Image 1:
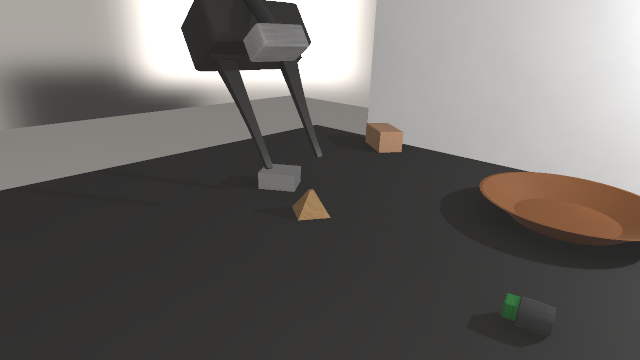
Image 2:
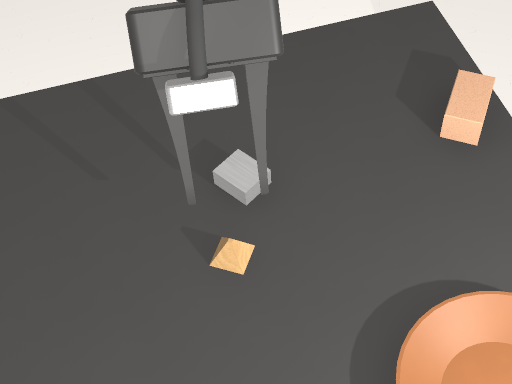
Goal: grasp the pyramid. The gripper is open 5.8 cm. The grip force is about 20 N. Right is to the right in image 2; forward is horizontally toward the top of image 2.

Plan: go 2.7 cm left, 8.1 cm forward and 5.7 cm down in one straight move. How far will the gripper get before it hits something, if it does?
About 4.2 cm
